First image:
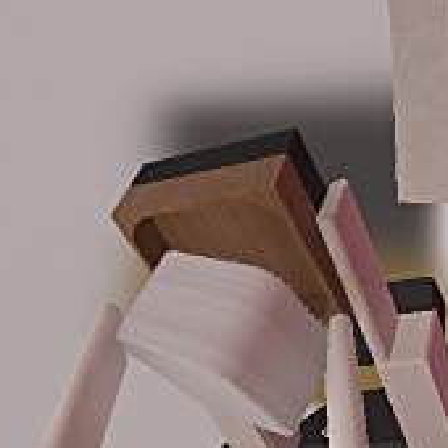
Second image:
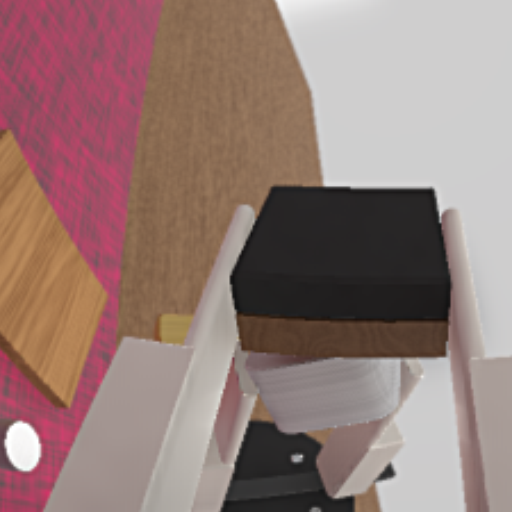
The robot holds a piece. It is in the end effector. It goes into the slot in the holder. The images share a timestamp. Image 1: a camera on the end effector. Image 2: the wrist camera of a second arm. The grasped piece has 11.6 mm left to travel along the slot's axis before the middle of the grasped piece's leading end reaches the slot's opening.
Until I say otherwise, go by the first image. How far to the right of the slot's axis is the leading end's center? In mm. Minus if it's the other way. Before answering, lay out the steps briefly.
Leading end at [252, 300], slot at [229, 273]
Gap along the axis ≈ 11.6 mm
Pushed straight in, it lands at [264, 265]
Its miss has a component of 30.3 px to the right
Scale that way ≈ 4.0 px/mm
Offset = 30.3 / 4.0 = 7.6 mm
=> 7.6

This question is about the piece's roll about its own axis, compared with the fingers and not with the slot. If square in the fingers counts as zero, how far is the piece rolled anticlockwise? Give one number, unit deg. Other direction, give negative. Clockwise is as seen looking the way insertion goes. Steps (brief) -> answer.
Across its leading end, its midline runs from [200, 288] to [312, 313]
Square in the fingers, that would run from [187, 268] to [320, 332]
So it's rolled about 33° anticlockwise
=> 33

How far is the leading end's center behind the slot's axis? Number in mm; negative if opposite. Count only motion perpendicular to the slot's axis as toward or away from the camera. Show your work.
The first image: leading end at [252, 300], slot at [229, 273]
The second image: leading end at [312, 327], slot at [349, 300]
Let g be the gap along the axis, d the offset away from the first image's camera, and s the offset to the right in the first image
s ≈ 7.6 mm
In the first image it looks 4.0 mm out along the axis: 0.78 g + 0.63 d - 0.02 s = 4.0
In the second image it looks -10.7 mm across the axis (right is positive): 0.57 d - 0.82 s = -10.7
Solving: g = 11.7 mm, d = -7.8 mm
=> -7.8

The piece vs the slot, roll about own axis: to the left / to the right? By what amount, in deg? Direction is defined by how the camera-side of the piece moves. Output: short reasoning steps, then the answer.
Across its leading end, its midline runs from [200, 288] to [312, 313]
Matched to the slot, that would run from [200, 287] to [312, 314]
So it's rolled about 1° to the left
=> left, 1 deg

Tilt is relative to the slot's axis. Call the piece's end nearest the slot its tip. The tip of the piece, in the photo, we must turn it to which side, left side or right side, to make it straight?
left

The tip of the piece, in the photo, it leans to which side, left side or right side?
right

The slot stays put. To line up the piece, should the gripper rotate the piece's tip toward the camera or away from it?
Rotate the tip 19° away from the camera.
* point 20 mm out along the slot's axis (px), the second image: [351, 352]
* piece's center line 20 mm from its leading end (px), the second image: [337, 380]
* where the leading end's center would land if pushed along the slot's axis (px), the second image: [309, 296]
